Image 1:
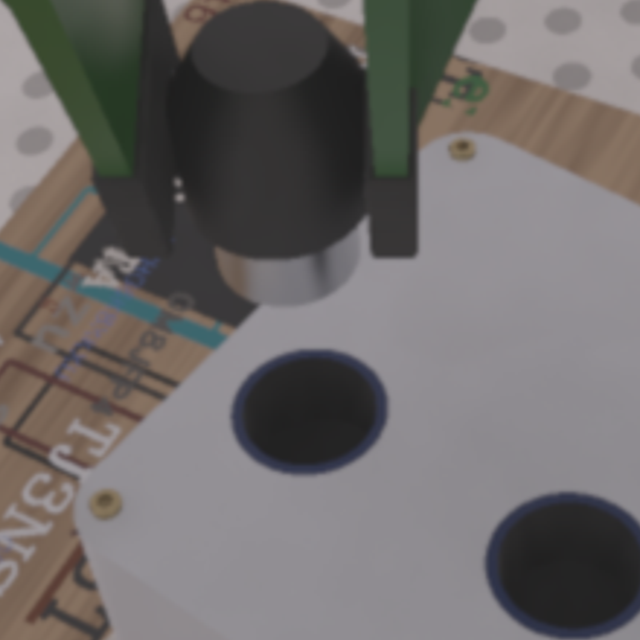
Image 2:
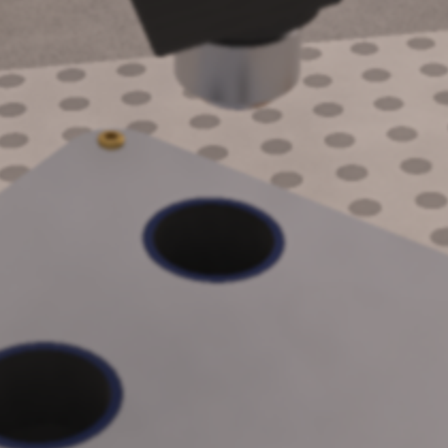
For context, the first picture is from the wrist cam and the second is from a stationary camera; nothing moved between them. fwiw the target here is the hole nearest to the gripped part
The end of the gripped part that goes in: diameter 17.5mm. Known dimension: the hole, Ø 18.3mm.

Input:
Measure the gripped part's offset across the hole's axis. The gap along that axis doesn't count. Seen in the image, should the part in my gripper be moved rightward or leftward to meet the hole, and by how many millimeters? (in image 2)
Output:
Leftward, 2.2 mm

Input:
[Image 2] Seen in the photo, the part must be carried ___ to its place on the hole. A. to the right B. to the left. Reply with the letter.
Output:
B

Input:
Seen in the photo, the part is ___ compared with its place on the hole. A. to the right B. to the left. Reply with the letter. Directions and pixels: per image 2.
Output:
A
